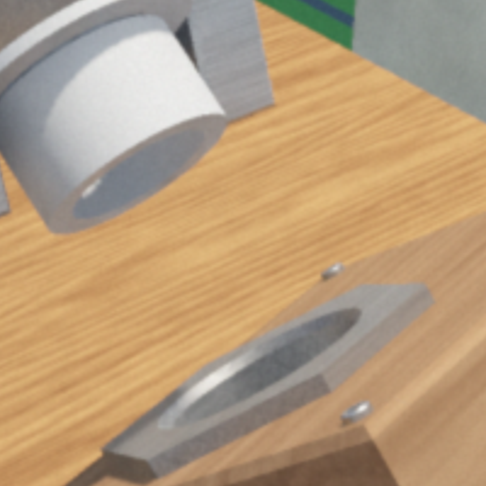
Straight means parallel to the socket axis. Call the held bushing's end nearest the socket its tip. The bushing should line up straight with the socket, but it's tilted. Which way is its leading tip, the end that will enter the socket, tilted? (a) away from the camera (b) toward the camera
b
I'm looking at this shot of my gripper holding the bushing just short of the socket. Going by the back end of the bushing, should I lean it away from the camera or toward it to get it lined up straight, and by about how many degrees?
Toward the camera, 19°
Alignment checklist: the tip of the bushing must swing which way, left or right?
left
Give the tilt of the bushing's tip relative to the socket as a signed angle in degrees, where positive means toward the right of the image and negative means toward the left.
+3°
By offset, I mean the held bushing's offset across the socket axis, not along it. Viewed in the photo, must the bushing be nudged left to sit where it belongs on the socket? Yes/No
No
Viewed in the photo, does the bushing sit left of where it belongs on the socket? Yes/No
Yes
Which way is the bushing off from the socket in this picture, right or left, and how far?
Left, 1 mm
